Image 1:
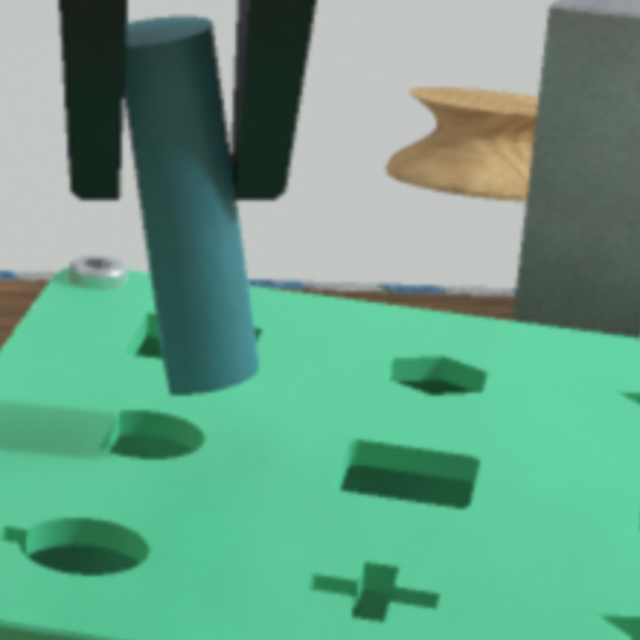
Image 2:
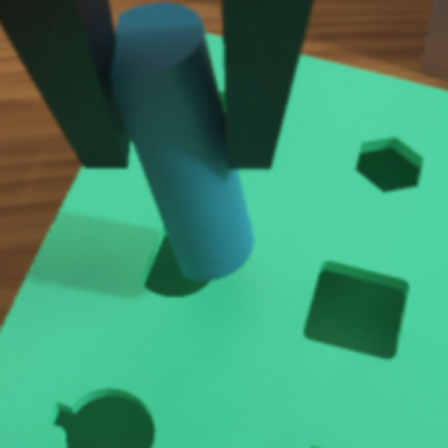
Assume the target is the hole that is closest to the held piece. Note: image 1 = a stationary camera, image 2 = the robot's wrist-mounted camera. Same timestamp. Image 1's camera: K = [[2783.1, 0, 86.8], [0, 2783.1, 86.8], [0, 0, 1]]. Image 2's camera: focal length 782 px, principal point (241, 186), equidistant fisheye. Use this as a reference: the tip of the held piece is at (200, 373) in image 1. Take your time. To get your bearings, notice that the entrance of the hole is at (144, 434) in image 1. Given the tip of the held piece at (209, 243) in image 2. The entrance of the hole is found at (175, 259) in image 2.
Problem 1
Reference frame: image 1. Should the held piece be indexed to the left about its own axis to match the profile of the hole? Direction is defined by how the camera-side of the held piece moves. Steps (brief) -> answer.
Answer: Across its tip, its midline runs from (153, 380) to (246, 366)
Matched to the hole, that would run from (154, 376) to (246, 371)
So it's rolled about 16° to the right
So: Yes
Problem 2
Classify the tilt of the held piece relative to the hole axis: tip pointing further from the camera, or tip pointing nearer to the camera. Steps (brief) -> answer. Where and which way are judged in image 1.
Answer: If it were straight, the held piece would be seen about 68° from end-on
It's seen about 71° from end-on
Its rear end leans 71 - 68 = 3° further from the camera, so its tip points nearer to the camera
So: Nearer
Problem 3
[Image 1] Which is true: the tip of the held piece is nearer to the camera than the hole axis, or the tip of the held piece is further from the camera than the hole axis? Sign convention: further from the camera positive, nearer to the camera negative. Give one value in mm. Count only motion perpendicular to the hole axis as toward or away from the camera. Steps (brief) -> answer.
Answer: Image 1: tip at (200, 373), hole at (144, 434)
Image 2: tip at (209, 243), hole at (175, 259)
Let g be the gap along the axis, d the offset away from image 1's camera, and s the offset to the right in image 1
s ≈ 5.3 mm
In image 1 it looks 6.6 mm out along the axis: 0.92 g + 0.4 d = 6.6
In image 2 it looks 2.0 mm out along the axis: 0.52 g + 0.84 d - 0.17 s = 2.0
Solving: g = 7.8 mm, d = -1.4 mm
So: -1.4
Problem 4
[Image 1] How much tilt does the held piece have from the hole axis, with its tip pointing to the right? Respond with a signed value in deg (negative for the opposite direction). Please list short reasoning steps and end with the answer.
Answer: Tip at (200, 373)
30 mm back along its center line: (160, 94)
If it were straight, that would be at (221, 96)
The difference has a component of 61.0 px to the left
At about 9.93 px/mm, that's 61.0 / 9.93 = 6.1 mm
Its rear end leans asin(6.1 / 30) = 12° that way, so its tip points to the right
So: 12
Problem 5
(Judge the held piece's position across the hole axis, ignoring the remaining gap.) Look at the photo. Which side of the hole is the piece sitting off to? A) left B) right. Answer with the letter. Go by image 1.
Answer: B
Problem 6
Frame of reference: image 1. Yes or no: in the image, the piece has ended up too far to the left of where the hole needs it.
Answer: No
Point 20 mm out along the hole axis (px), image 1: (157, 254)
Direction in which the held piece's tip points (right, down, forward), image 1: [0.14, 0.96, 0.22]
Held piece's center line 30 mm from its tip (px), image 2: (159, 83)
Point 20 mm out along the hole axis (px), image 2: (171, 178)
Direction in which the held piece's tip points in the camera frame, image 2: [0.16, 0.64, 0.75]
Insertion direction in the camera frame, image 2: [-0.04, 0.60, 0.80]
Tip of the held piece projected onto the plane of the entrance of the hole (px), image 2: (209, 272)
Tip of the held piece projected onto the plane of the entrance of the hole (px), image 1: (194, 443)
